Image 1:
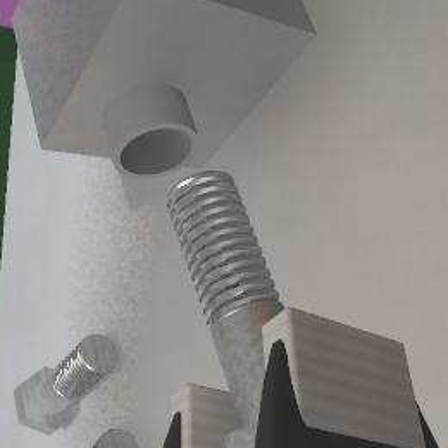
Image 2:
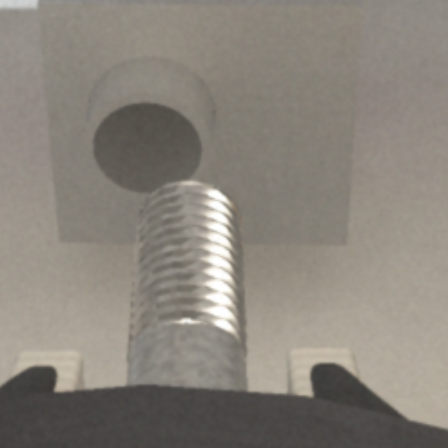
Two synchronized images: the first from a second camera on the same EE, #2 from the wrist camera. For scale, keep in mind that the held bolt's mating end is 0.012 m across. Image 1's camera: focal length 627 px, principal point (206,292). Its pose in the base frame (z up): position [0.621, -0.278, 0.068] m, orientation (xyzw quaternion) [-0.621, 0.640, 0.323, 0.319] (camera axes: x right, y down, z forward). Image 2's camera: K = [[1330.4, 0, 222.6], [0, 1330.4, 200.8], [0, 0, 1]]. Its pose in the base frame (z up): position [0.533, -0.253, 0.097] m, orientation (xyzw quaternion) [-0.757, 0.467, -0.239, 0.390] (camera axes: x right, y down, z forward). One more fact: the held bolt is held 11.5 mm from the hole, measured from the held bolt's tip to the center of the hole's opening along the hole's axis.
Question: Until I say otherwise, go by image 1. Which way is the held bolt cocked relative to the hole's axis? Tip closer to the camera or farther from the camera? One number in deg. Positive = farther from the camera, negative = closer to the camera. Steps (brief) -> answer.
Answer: Tip at (199,191)
20 mm back along its center line: (239,299)
If it were straight, that would be at (236,301)
The difference has a component of 0.7 px closer to the camera
At about 2.19 px/mm, that's 0.7 / 2.19 = 0.3 mm
Its rear end leans asin(0.3 / 20) = 1° that way, so its tip points farther from the camera
Answer: 1
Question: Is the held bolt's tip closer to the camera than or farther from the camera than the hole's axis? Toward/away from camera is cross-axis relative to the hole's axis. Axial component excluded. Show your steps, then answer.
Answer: Image 1: tip at (199,191), hole at (156,152)
Image 2: tip at (189,220), hole at (147,149)
Let g be the gap along the axis, d the offset away from image 1's camera, and s the offset to the right in image 1
s ≈ 5.0 mm
In image 1 it looks 7.8 mm out along the axis: 0.83 g + 0.56 d - 0.02 s = 7.8
In image 2 it looks 5.6 mm across the axis (right is positive): -0.67 d + 0.74 s = 5.6
Solving: g = 11.4 mm, d = -2.8 mm
Answer: Closer
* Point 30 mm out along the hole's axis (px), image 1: (204,308)
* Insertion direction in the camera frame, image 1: [-0.28, -0.89, 0.36]
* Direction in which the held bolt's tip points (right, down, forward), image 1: [-0.30, -0.88, 0.37]
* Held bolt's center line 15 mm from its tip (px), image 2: (188,308)
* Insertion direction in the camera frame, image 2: [0.02, -0.58, 0.81]
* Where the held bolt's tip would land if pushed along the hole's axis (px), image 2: (193,163)
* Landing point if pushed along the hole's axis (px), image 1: (181,134)
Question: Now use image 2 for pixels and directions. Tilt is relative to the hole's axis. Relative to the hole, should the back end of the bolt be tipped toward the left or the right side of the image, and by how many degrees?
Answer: Toward the left side, 2 degrees
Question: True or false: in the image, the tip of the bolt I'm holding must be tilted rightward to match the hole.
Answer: True
